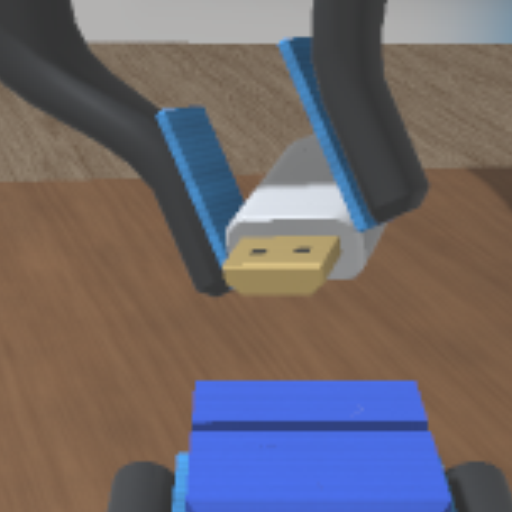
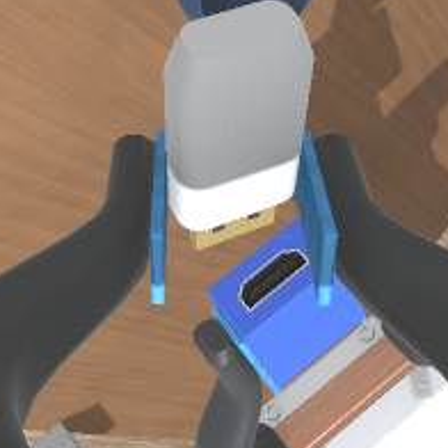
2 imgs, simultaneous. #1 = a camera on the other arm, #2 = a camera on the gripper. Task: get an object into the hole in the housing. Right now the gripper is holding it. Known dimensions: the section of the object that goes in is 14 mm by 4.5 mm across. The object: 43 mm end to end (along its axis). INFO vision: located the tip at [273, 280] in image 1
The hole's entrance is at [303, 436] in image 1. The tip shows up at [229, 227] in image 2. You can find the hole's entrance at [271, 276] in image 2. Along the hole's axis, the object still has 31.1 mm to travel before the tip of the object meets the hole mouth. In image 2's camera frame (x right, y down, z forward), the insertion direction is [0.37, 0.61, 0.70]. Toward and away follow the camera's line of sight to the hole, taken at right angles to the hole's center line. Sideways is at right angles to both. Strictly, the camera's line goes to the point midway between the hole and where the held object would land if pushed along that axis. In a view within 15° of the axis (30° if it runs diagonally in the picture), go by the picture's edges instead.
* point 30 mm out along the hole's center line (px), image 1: [292, 330]
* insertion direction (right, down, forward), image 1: [-0.04, 0.45, -0.89]
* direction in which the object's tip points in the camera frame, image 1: [-0.35, 0.55, -0.76]
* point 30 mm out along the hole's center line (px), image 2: [222, 196]
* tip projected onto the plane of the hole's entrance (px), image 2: [280, 308]
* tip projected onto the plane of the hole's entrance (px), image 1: [279, 383]
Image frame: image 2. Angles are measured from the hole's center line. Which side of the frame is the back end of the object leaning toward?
Right
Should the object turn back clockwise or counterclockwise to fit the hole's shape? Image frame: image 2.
counterclockwise
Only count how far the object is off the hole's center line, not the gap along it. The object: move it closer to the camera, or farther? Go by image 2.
Farther
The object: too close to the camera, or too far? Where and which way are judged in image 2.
Too close
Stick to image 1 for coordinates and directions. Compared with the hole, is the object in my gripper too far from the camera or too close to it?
It's too close to the camera.
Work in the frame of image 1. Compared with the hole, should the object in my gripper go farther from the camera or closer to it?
It should go farther from the camera.
